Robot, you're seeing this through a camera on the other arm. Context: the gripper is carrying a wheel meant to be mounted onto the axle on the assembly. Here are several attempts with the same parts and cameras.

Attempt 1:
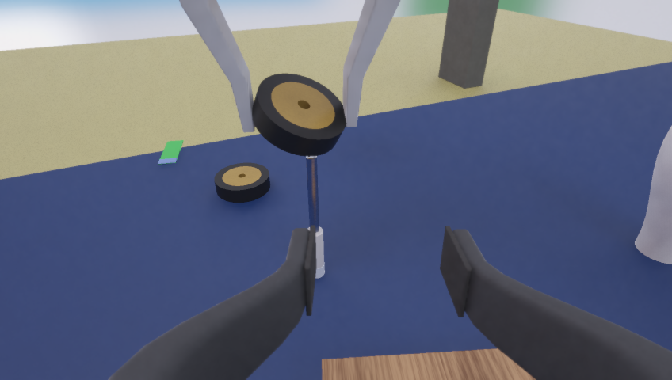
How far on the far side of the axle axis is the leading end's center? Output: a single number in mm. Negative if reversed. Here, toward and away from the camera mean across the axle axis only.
3.7

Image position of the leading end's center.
[295, 123]

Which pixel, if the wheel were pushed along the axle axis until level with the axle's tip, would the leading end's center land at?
[297, 152]

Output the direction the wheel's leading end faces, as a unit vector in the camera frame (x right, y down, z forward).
[-0.38, 0.59, 0.71]

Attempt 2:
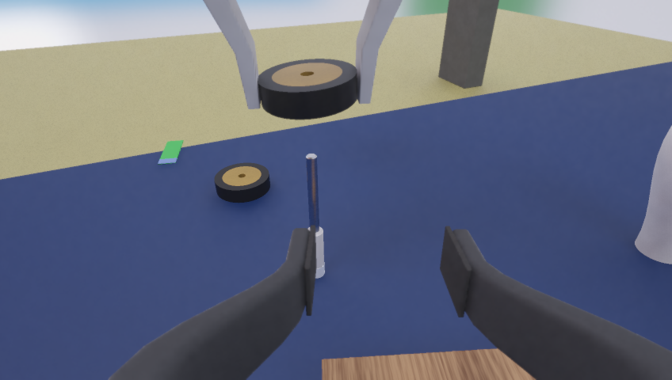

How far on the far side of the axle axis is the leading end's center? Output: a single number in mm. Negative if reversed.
-2.3

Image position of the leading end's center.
[310, 100]

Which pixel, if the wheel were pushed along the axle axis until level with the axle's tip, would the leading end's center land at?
[312, 157]

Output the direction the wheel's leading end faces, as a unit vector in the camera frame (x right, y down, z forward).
[0.07, 0.82, 0.57]

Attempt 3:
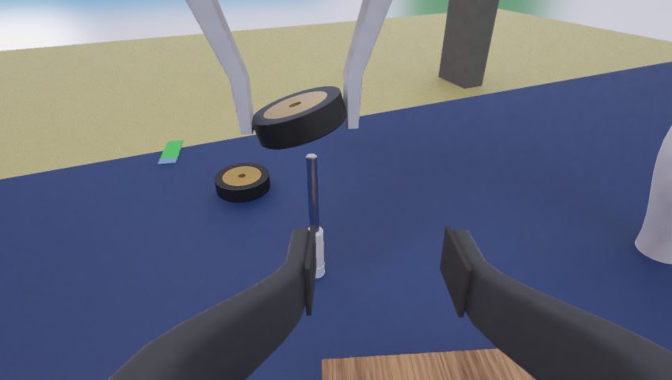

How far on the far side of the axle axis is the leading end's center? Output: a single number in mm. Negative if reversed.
-1.7

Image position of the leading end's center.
[303, 128]

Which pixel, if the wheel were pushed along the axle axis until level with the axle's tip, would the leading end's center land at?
[305, 157]

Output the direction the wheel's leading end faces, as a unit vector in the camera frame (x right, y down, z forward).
[0.29, 0.83, 0.47]

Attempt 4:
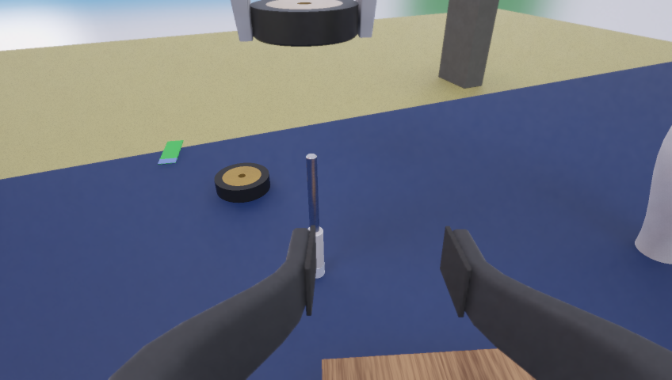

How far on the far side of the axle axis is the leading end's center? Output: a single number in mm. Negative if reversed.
0.0

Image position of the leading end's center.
[305, 35]

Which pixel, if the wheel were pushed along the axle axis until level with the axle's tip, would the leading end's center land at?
[311, 155]

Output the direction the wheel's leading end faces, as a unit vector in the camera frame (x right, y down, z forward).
[0.01, 0.84, 0.54]

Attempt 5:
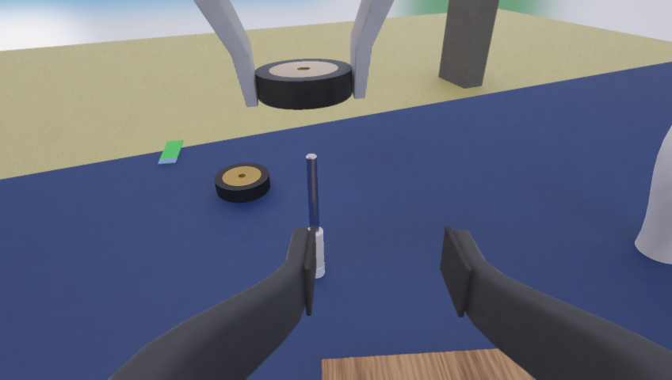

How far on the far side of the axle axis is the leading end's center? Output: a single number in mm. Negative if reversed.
2.7

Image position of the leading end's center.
[305, 95]

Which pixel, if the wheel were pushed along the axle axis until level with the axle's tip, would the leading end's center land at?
[308, 153]

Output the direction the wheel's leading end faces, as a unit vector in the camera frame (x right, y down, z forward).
[0.03, 0.87, 0.50]

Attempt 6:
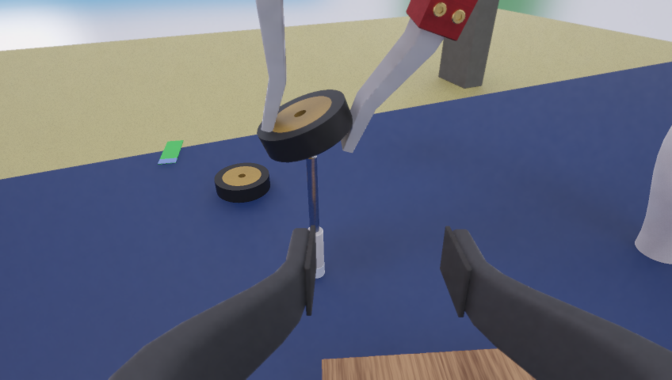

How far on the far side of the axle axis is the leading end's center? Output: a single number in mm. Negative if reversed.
-3.9

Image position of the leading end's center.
[310, 135]

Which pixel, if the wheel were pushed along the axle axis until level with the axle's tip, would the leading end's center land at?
[311, 159]

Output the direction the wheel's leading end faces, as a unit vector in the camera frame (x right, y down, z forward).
[0.35, 0.76, 0.55]

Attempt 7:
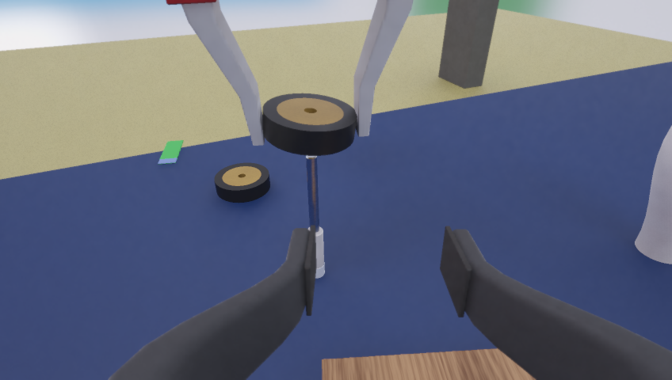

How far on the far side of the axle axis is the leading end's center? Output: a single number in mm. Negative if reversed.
-1.9

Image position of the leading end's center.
[308, 134]

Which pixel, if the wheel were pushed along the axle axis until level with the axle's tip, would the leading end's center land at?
[309, 157]

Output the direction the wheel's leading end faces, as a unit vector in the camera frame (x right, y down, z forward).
[-0.10, 0.82, 0.56]

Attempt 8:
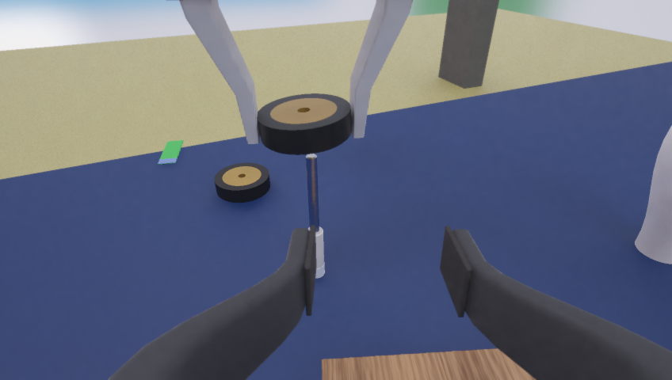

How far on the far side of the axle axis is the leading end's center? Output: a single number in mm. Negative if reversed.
-1.9

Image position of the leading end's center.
[306, 134]

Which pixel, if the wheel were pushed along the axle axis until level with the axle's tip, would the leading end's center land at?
[307, 157]

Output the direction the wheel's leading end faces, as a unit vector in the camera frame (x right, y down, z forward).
[0.07, 0.83, 0.55]
